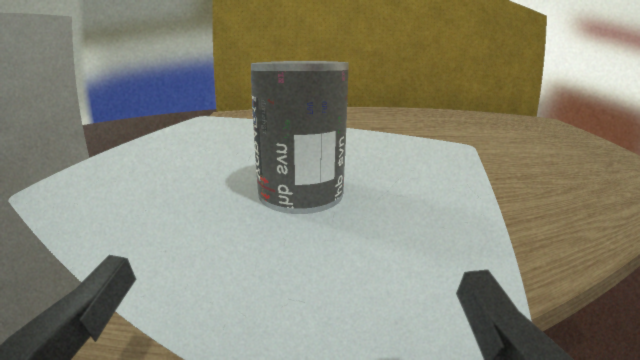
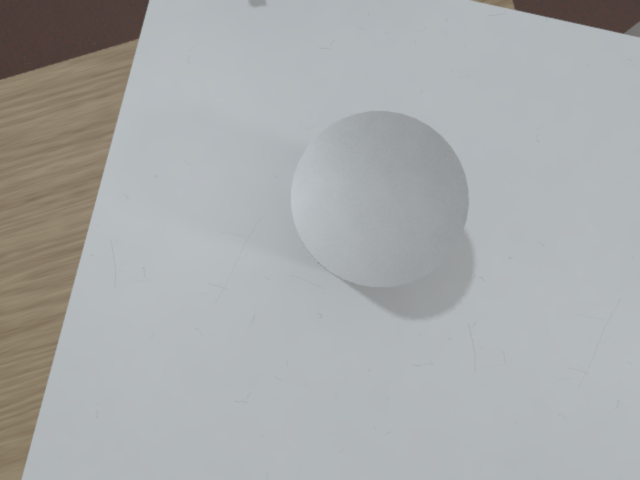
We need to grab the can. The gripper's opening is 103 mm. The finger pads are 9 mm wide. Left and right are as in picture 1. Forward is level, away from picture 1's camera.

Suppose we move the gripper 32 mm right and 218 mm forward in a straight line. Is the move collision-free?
No
